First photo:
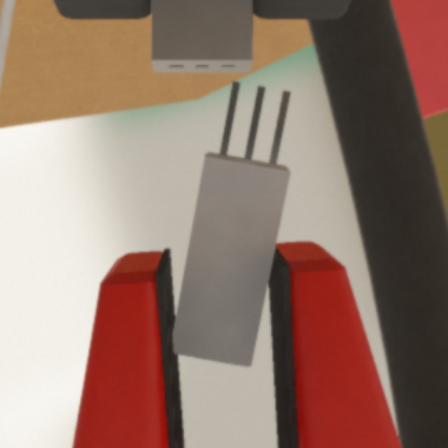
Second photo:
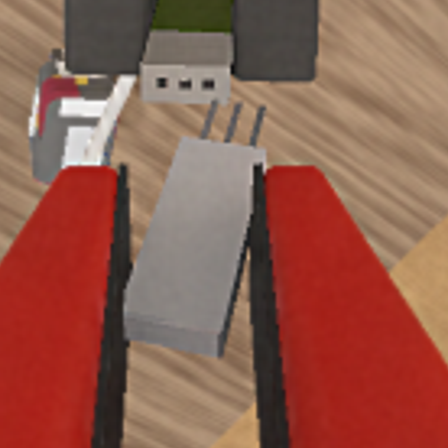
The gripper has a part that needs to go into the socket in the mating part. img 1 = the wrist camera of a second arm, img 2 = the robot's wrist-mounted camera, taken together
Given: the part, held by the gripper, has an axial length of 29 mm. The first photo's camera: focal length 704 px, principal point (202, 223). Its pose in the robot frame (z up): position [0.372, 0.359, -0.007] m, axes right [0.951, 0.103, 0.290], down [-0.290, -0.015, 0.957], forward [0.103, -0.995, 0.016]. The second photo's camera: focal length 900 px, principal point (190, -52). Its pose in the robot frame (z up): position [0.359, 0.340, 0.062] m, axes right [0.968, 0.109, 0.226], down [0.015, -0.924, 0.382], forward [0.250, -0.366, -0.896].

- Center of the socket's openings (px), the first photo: (202, 66)

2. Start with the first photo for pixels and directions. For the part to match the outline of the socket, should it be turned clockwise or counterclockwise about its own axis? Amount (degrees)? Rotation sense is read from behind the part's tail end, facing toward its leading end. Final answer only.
Clockwise, 1°

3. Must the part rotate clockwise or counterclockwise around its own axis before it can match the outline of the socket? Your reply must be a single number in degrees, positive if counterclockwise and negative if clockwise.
-1
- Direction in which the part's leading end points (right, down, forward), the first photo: [0.18, -0.97, -0.17]
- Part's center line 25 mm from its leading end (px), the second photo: (180, 300)
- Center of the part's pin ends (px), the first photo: (261, 86)
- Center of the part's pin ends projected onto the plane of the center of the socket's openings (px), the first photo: (261, 69)

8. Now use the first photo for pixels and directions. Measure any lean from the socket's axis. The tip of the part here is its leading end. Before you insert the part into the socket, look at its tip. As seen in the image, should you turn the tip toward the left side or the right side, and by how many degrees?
The left side, 11 degrees

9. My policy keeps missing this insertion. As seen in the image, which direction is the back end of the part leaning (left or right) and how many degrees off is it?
Left, 11 degrees
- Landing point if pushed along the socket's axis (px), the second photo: (239, 97)
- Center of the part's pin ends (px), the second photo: (239, 104)
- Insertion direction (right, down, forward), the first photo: [0.00, -1.00, 0.03]
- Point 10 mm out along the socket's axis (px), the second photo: (178, 134)
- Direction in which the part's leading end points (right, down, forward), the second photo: [0.24, -0.51, 0.82]

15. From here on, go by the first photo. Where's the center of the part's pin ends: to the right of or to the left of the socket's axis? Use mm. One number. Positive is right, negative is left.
6

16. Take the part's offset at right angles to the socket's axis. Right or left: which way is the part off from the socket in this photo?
It's off to the right.
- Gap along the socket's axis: 2 mm
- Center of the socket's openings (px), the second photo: (185, 84)

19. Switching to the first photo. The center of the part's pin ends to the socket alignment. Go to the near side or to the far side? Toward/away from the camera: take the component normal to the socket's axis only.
Near side

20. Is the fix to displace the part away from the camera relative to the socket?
No
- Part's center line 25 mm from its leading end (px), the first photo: (216, 324)

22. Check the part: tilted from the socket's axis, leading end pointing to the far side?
No

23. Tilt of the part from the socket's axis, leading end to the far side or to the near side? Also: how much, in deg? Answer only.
Near side, 11°
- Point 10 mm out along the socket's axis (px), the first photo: (202, 168)

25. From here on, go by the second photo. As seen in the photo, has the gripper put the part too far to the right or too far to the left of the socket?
It has put it too far to the right.
